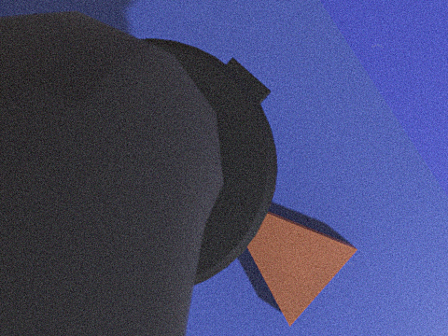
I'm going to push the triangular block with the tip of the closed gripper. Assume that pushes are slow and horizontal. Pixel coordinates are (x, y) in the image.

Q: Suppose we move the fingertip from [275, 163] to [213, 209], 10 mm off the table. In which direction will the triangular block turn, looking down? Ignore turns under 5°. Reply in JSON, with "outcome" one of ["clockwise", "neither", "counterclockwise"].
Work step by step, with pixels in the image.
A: In the image, it goes mostly left.
The center of mass is at [288, 254].
The push's line passes above the center of mass.
Pushing left, above the center of mass, turns it counterclockwise.
Answer: {"outcome": "counterclockwise"}
